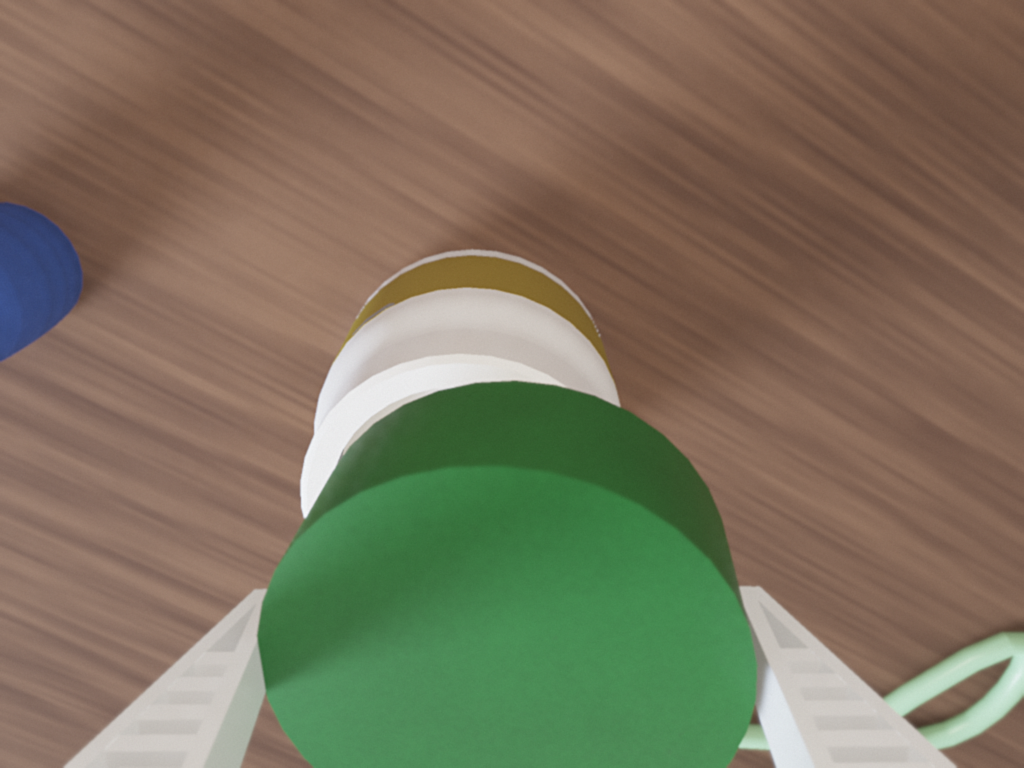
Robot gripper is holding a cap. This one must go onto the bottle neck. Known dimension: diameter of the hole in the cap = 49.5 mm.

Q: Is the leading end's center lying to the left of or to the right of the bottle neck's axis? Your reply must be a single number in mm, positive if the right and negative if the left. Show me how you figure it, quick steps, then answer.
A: Leading end at (516, 567), bottle neck at (464, 508)
Gap along the axis ≈ 12.9 mm
Pushed straight on, it lands at (515, 513)
Its miss has a component of 51.4 px to the right
Scale that way ≈ 6.87 px/mm
Offset = 51.4 / 6.87 = 7.5 mm
Answer: 7.5

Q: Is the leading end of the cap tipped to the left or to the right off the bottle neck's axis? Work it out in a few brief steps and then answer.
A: Leading end at (516, 567)
20 mm back along its center line: (501, 680)
If it were straight, that would be at (519, 680)
The difference has a component of 18.0 px to the left
At about 9.18 px/mm, that's 18.0 / 9.18 = 2.0 mm
Its back end leans asin(2.0 / 20) = 6° that way, so its leading end points to the right
Answer: Right

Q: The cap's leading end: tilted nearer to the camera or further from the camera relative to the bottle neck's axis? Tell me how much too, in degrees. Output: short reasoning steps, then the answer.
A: Leading end at (516, 567)
20 mm back along its center line: (501, 680)
If it were straight, that would be at (519, 680)
The difference has a component of 1.1 px further from the camera
At about 7.02 px/mm, that's 1.1 / 7.02 = 0.2 mm
Its back end leans asin(0.2 / 20) = 1° that way, so its leading end points nearer to the camera
Answer: 1 deg nearer

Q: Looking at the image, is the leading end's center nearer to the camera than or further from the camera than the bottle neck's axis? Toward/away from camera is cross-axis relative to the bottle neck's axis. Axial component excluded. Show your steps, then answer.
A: Leading end at (516, 567), bottle neck at (464, 508)
Gap along the axis ≈ 12.9 mm
Pushed straight on, it lands at (515, 513)
Its miss has a component of 3.6 px further from the camera
Scale that way ≈ 5.84 px/mm
Offset = 3.6 / 5.84 = 0.6 mm
Answer: Further

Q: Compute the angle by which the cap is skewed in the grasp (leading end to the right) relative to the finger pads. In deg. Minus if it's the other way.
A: 6

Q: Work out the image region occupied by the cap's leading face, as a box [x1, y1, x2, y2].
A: [316, 379, 727, 720]

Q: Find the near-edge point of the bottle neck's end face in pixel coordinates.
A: (466, 363)

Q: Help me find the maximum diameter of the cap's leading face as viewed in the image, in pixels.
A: 414

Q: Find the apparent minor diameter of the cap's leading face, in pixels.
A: 337

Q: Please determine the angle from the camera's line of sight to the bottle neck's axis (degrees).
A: 33

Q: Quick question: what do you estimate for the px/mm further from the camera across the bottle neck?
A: 5.9

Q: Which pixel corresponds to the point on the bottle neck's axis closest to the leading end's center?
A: (459, 562)
